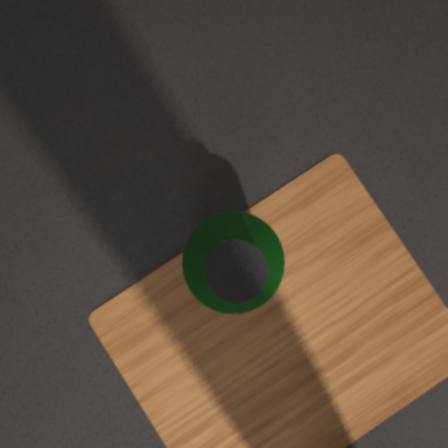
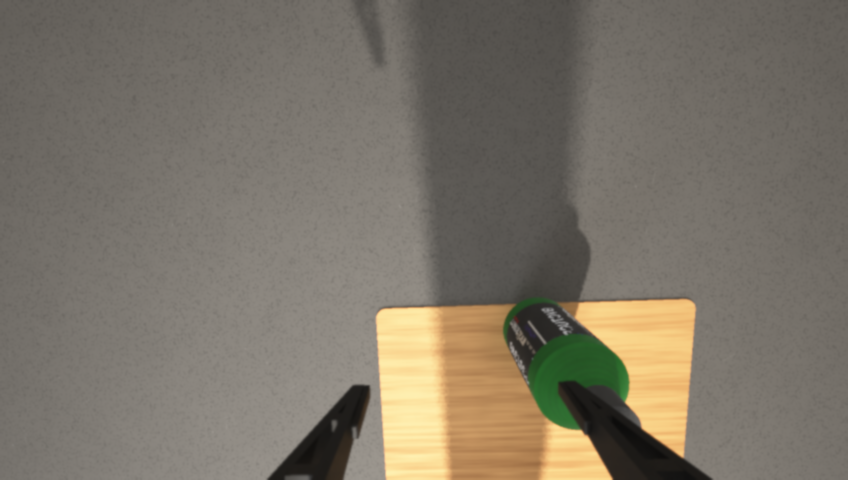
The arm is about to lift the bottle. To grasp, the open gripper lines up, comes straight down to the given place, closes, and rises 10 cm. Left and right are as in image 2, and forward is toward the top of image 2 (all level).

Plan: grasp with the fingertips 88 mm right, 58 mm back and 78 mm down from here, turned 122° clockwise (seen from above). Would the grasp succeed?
Yes
